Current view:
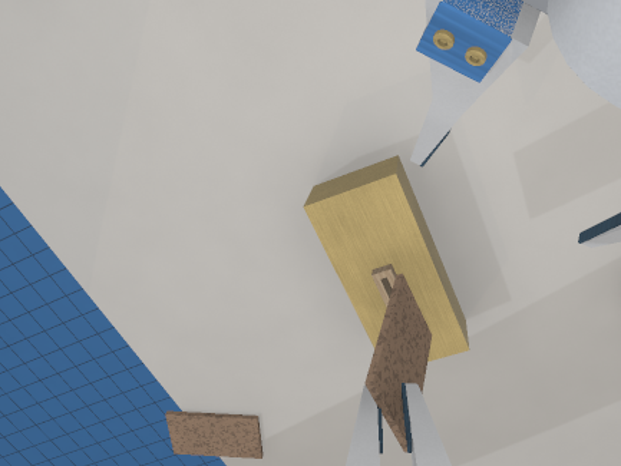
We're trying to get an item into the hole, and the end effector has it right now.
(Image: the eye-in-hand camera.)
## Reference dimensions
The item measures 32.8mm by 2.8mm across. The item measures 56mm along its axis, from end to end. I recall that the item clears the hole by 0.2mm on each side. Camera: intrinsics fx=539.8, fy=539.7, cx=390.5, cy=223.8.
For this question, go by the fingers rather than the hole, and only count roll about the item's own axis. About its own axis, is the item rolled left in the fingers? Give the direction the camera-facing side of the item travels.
yes

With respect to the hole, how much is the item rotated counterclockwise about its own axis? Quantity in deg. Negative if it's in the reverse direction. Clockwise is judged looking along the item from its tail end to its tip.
0

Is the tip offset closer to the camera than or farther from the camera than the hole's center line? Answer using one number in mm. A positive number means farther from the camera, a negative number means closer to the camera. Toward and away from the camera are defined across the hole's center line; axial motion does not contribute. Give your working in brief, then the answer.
Tip at [414, 305], hole at [397, 307]
Gap along the axis ≈ 24.3 mm
Pushed straight in, it lands at [415, 274]
Its miss has a component of 34.0 px closer to the camera
Scale that way ≈ 1.89 px/mm
Offset = 34.0 / 1.89 = 18.0 mm
Answer: -18.0

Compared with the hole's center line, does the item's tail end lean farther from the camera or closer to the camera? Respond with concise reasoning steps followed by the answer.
If it were straight, the item would be seen about 34° from end-on
It's seen about 41° from end-on
Its tail end leans 41 - 34 = 7° farther from the camera, so its tip points closer to the camera
Answer: farther

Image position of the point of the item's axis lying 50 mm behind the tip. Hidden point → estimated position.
[392, 405]

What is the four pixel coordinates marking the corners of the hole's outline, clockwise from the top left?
[380, 279], [386, 277], [413, 334], [407, 336]

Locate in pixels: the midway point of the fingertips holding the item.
[390, 388]

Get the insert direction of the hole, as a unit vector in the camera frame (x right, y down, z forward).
[0.05, -0.43, 0.90]

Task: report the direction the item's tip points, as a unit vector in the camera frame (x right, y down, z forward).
[0.18, -0.52, 0.83]

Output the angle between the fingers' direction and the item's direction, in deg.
18 degrees
